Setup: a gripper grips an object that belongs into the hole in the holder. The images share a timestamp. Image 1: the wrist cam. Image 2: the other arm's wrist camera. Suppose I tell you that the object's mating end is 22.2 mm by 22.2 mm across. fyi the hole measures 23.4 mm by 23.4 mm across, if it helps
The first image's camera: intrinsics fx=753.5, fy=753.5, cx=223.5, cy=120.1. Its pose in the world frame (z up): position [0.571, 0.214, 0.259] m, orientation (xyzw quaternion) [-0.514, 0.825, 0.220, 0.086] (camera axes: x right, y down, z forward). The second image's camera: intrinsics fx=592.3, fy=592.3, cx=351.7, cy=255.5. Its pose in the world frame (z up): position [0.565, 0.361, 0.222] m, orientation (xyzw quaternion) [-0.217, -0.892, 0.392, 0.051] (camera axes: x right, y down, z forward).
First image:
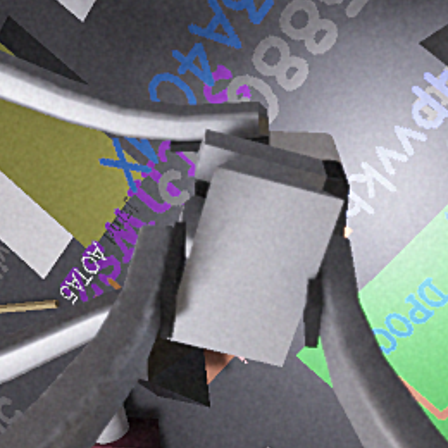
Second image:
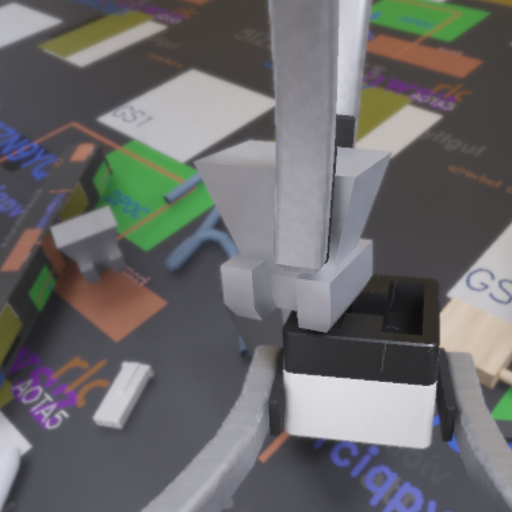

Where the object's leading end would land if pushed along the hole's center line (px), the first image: (246, 186)
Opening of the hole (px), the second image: (367, 302)
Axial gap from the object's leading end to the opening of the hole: 1.6 mm

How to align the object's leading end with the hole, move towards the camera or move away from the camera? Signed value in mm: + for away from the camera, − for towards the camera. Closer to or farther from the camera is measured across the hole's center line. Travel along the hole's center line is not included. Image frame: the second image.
3.1

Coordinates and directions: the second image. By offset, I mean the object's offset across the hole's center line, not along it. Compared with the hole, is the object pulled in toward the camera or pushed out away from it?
Pulled in
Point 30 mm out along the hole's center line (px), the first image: (278, 339)
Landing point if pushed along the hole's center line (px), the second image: (302, 308)
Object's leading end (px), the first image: (246, 190)

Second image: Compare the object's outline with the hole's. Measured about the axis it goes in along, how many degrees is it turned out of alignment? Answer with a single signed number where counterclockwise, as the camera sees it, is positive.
-14 degrees
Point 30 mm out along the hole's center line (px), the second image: (372, 161)
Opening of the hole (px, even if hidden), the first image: (268, 244)
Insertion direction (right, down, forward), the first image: [0.00, -0.36, 0.93]
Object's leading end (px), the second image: (302, 302)
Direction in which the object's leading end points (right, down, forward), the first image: [0.01, -0.33, 0.94]
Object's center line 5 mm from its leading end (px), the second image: (301, 279)

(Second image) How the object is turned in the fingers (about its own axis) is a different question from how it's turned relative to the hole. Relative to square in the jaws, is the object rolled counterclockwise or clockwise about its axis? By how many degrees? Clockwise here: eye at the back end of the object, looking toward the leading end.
Clockwise, 14°

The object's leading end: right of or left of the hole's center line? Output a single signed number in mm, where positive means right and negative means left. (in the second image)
-13.4

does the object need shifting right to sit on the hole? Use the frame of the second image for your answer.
yes
